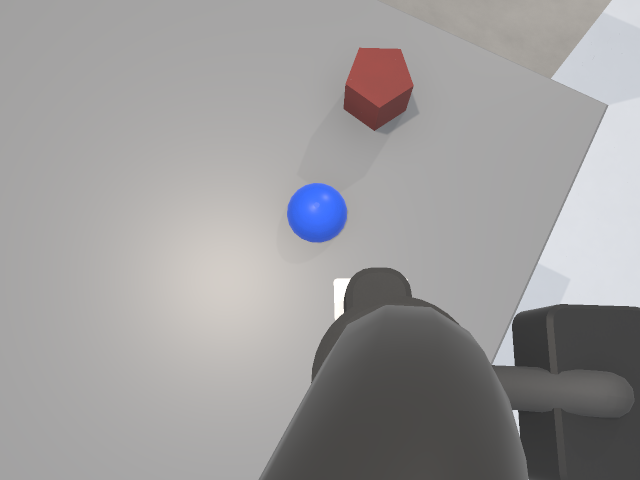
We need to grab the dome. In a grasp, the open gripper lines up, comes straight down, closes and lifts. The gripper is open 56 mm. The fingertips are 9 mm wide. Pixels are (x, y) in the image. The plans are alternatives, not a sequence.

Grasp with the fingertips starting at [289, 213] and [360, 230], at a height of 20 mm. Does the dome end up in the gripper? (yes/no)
no

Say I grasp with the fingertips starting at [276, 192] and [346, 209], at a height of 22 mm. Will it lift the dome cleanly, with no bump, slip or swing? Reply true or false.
false
